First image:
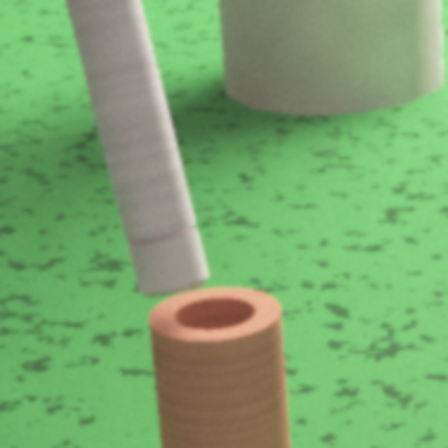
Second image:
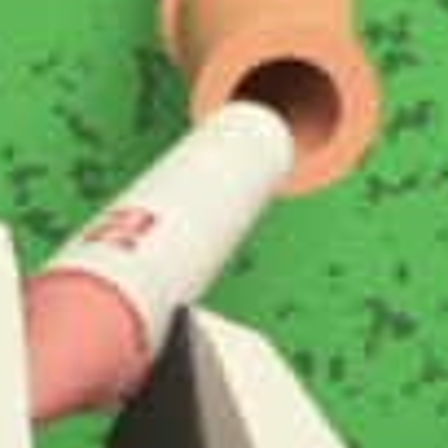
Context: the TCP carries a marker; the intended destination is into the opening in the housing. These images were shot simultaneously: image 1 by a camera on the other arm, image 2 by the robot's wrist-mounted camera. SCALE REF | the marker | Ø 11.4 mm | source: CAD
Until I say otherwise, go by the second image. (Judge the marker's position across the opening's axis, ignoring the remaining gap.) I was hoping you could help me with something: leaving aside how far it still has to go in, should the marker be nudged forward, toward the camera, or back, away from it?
forward

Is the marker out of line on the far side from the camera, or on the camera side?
On the far side from the camera, 2 mm.

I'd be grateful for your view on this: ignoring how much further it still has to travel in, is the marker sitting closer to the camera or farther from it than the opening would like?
farther

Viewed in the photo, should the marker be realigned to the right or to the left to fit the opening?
Right

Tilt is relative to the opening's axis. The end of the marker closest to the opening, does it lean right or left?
It leans right.

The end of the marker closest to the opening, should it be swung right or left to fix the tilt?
It should be swung left.

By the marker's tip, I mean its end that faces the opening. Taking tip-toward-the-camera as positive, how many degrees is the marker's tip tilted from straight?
-14 degrees

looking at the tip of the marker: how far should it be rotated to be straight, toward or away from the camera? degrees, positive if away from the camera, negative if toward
-14°

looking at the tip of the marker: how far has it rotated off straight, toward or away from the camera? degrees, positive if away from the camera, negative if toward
+14°
